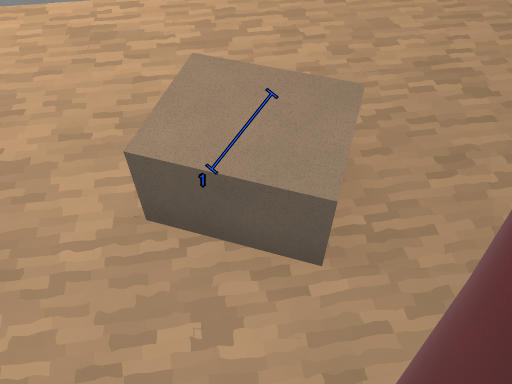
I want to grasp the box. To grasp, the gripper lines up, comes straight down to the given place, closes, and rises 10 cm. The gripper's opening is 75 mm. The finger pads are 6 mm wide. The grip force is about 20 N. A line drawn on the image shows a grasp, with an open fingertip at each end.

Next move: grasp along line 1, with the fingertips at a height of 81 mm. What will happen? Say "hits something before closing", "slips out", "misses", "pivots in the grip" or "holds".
misses

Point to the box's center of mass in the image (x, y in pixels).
[253, 153]
